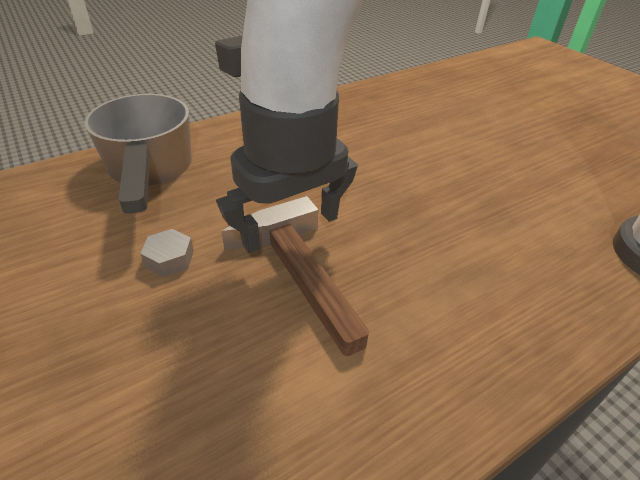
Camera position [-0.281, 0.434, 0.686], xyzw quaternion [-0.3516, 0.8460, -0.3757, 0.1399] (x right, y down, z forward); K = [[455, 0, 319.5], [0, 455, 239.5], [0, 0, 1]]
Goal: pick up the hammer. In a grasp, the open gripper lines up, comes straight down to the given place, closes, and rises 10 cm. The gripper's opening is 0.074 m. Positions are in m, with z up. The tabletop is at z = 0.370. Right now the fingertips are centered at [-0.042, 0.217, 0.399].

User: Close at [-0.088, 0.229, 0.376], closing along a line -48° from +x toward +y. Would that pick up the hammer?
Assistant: No
